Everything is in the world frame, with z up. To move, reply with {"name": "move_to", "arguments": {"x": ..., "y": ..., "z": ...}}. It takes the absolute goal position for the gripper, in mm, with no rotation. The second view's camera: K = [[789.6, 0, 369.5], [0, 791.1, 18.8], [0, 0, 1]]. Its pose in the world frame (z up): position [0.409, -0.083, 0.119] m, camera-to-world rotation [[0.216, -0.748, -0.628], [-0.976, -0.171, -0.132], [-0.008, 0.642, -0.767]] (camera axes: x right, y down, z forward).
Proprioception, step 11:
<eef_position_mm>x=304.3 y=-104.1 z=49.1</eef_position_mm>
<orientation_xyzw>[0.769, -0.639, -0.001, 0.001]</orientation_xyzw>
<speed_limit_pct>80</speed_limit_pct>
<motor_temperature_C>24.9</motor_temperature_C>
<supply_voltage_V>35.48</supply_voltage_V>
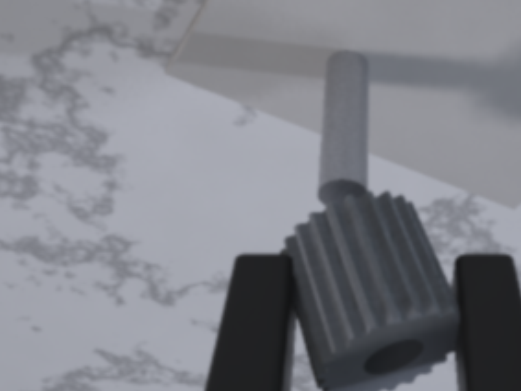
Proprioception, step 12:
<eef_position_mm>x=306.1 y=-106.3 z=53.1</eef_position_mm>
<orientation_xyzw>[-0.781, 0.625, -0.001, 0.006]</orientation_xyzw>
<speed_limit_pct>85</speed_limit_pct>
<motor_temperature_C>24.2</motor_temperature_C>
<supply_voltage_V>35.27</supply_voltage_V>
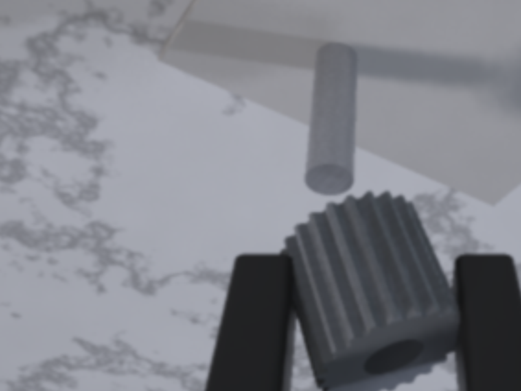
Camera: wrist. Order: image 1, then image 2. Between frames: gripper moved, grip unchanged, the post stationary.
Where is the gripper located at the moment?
x=306.1 y=-106.3 z=53.1

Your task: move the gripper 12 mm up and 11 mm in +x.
{"name": "move_to", "arguments": {"x": 317.1, "y": -106.3, "z": 65.1}}
